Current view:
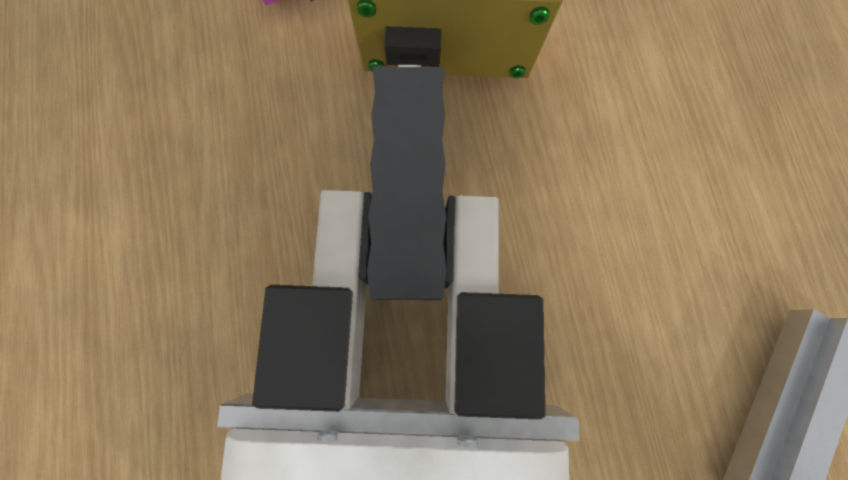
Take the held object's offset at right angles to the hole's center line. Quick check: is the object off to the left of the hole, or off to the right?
It's off to the left.
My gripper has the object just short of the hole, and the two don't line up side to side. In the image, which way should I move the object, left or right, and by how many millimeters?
Right, 0.9 mm
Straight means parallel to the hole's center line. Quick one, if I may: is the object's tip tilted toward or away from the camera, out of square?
Toward
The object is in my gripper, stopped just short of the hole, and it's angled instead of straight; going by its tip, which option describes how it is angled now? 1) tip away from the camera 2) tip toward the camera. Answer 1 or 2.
2
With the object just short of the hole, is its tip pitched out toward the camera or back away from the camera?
Out toward the camera
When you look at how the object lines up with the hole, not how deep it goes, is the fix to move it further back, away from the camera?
Yes
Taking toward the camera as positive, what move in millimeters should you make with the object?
-1.4 mm
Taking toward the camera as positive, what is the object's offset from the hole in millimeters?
1.4 mm
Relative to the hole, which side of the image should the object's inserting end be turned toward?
Right
